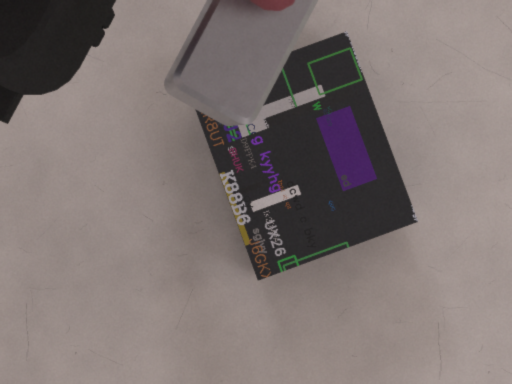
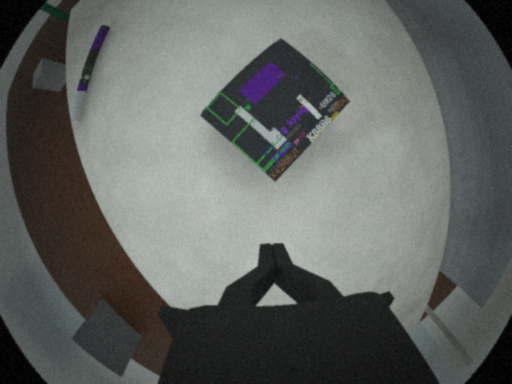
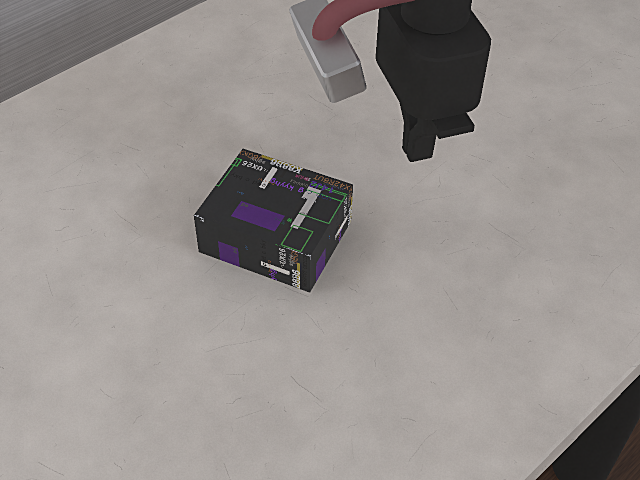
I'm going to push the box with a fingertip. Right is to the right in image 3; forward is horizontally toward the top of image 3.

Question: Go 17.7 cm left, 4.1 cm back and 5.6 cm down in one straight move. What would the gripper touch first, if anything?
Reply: The box
